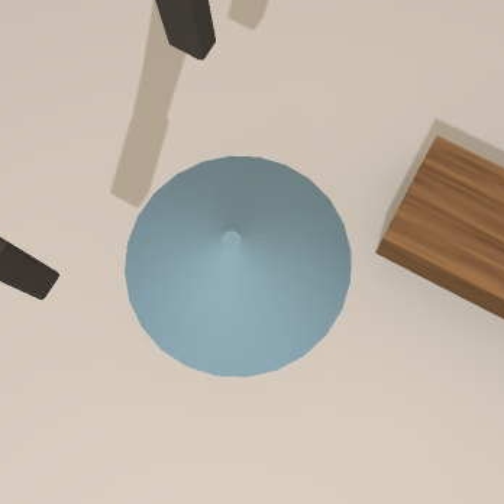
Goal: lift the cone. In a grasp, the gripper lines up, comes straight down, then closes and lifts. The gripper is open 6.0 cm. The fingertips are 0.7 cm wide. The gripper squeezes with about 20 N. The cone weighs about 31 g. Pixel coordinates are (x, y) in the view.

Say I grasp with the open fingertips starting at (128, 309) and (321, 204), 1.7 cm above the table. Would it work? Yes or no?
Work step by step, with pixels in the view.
Way in: clear.
The fingers overlap it by 0.9 cm from their tips.
They meet a corner or a slope.
That's too steep for friction to hold.
Answer: No
